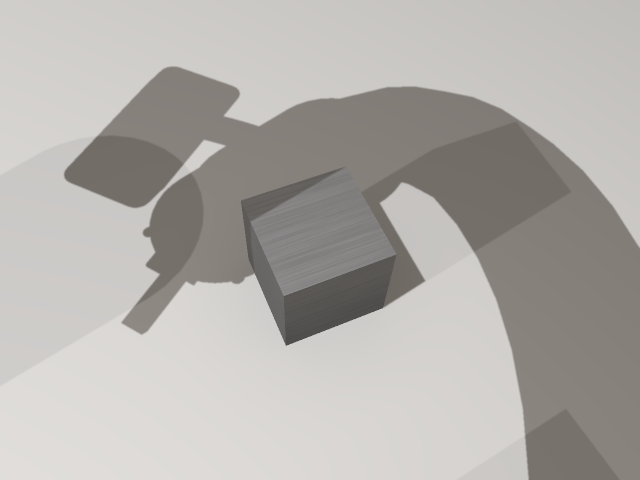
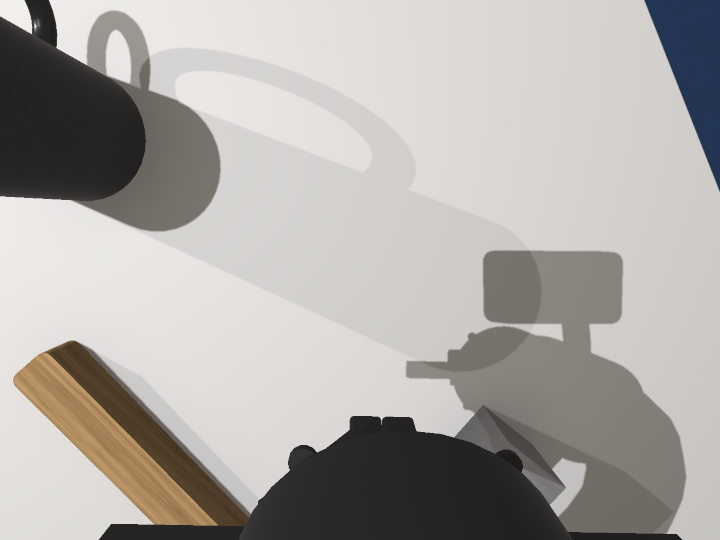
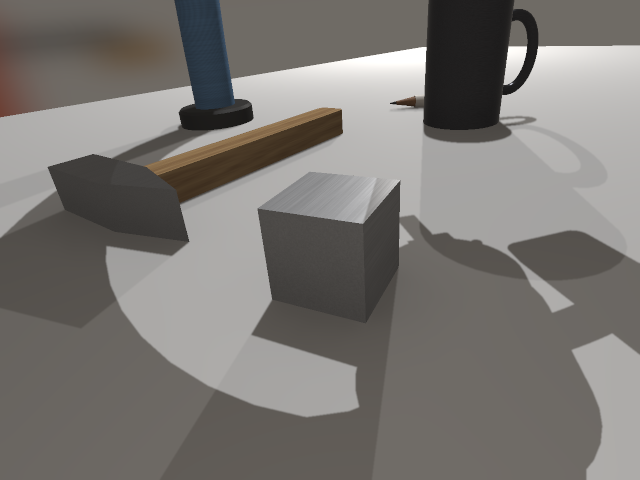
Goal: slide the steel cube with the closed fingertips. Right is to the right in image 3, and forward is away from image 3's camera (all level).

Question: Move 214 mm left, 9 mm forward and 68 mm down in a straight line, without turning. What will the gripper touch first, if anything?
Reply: Nothing
